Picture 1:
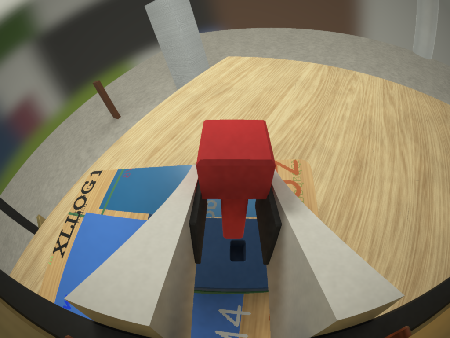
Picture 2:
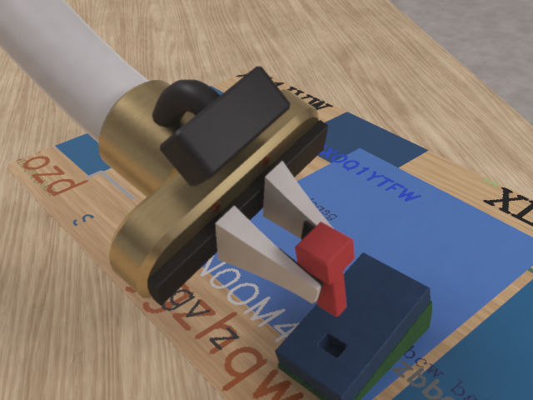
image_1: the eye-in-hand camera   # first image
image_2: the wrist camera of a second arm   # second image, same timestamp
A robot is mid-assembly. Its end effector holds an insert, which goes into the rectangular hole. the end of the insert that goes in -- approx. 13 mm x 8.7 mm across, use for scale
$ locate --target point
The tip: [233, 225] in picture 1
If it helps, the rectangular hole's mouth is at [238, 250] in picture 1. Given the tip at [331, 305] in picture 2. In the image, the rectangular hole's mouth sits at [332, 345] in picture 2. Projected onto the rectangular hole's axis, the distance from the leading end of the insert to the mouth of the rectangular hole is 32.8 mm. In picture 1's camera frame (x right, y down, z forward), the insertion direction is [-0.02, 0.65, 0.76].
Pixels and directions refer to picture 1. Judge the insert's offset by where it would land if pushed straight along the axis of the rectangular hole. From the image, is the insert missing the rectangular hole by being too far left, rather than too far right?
Yes
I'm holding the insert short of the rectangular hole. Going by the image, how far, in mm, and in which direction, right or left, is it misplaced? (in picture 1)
4.9 mm, left
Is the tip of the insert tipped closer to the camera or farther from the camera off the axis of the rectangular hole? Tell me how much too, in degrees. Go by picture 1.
1 degree closer
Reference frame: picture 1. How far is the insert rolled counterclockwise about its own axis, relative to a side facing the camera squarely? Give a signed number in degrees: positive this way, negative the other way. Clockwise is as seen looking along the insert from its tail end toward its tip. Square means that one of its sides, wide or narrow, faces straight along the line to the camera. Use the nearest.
2
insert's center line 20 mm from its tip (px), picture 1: [233, 201]
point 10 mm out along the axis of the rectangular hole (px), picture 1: [239, 245]
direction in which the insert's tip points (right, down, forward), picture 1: [0.02, 0.68, 0.74]
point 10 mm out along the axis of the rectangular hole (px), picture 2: [329, 335]
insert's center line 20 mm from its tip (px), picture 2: [328, 281]
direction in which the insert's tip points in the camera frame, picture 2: [0.15, 0.69, 0.71]
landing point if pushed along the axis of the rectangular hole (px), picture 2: [339, 339]
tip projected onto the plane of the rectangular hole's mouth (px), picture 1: [230, 248]
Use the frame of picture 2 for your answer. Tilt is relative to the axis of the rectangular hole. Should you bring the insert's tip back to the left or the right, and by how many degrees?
The right, 3°
